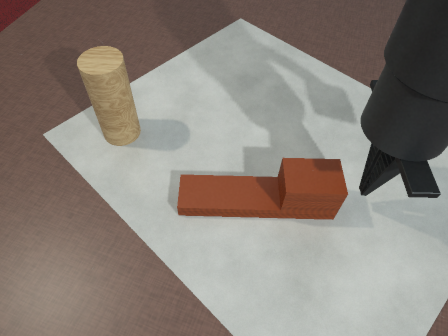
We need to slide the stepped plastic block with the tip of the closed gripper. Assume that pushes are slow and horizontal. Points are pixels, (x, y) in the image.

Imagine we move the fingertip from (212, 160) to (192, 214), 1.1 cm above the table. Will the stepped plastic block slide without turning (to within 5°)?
No
